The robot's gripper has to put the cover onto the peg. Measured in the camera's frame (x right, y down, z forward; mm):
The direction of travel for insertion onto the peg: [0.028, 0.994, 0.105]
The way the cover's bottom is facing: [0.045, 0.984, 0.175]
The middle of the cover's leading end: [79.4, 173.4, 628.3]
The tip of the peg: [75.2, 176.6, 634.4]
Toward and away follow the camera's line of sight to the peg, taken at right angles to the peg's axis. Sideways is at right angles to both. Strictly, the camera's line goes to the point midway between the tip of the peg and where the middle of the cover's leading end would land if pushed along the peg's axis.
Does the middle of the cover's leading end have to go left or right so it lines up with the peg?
Left
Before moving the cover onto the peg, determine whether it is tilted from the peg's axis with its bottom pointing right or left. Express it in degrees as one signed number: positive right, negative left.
1
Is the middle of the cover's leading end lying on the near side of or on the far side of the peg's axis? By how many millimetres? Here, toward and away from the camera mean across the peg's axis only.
Near side, 5.3 mm
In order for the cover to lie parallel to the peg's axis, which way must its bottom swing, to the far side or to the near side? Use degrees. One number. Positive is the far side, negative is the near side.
-4
